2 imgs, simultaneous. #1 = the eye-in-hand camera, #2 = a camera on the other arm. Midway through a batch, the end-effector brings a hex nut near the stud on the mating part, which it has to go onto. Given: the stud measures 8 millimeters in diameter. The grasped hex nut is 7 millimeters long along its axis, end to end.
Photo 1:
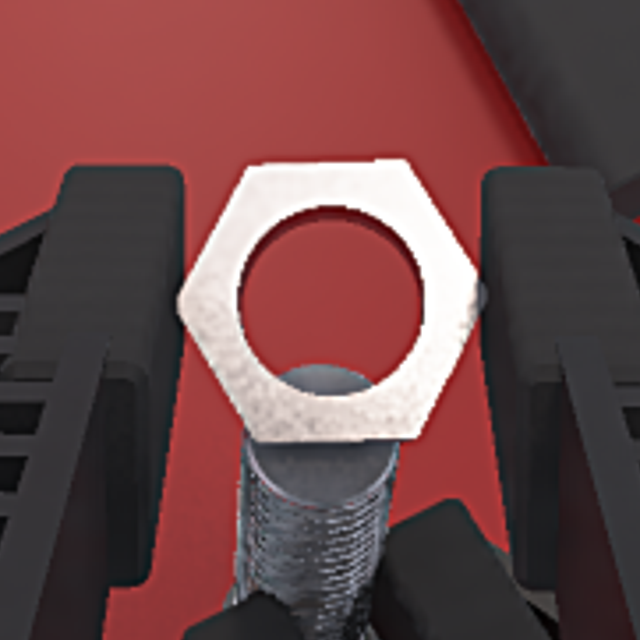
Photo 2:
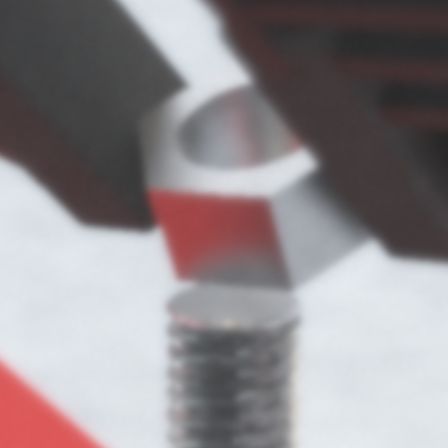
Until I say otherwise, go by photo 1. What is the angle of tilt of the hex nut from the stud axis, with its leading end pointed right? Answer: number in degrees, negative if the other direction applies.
0
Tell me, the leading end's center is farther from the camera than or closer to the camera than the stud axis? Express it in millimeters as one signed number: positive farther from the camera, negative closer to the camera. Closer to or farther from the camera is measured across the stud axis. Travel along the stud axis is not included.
4.9
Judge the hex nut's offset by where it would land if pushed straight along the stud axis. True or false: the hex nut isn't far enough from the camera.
False
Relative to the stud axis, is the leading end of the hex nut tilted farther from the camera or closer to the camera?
Farther
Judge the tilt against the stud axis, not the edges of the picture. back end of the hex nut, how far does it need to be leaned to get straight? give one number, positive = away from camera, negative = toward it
+23°
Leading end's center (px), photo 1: [331, 310]
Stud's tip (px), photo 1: [322, 433]
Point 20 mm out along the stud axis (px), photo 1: [344, 233]
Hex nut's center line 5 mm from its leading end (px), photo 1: [331, 302]
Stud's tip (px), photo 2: [233, 300]
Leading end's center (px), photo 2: [278, 221]
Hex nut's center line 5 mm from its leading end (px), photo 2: [259, 150]
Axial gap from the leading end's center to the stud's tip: 3.5 mm
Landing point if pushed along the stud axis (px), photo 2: [277, 278]
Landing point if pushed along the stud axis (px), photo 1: [327, 342]
